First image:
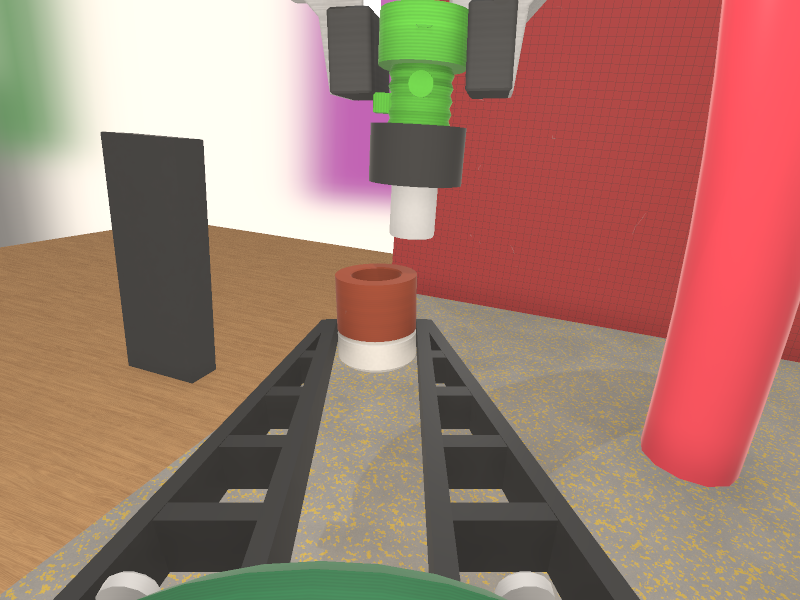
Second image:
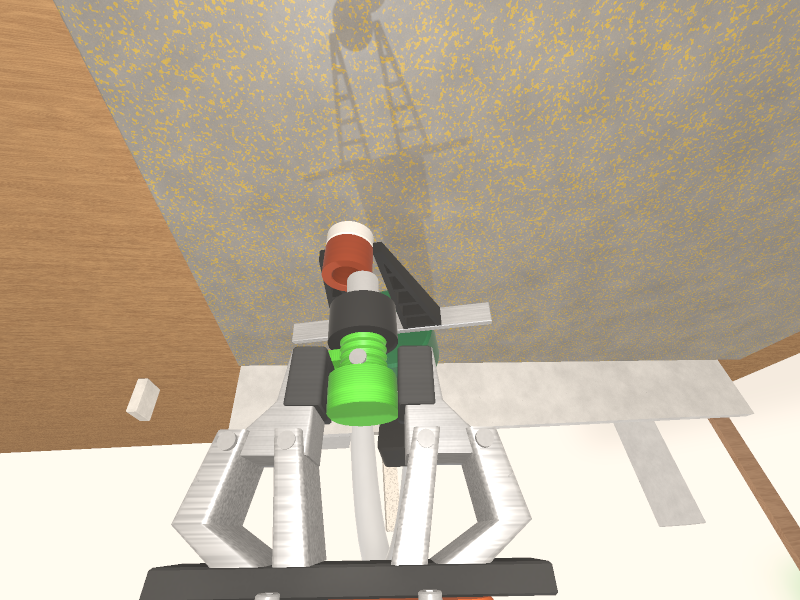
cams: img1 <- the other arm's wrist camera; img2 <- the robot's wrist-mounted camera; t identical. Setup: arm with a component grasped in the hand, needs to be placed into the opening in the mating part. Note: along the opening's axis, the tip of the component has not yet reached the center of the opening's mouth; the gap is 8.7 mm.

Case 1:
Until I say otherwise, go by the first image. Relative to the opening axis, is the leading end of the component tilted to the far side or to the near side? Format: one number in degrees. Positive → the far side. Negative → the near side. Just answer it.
0

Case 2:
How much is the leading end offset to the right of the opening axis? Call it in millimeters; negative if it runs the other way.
9

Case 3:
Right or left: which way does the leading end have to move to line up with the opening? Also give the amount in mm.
9 mm left

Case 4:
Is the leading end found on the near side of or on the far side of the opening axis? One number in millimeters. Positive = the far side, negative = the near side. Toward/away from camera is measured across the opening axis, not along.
7

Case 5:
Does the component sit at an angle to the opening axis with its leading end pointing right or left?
left

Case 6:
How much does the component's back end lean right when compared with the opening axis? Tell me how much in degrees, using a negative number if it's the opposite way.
3
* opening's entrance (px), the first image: (376, 273)
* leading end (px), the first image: (411, 235)
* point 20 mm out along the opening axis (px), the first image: (374, 196)
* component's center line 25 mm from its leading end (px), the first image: (417, 137)
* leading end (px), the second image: (362, 280)
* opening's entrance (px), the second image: (347, 276)
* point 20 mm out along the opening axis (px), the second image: (343, 316)
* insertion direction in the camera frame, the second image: [-0.01, -0.82, 0.57]
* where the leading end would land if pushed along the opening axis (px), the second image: (363, 263)
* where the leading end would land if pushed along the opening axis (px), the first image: (411, 266)
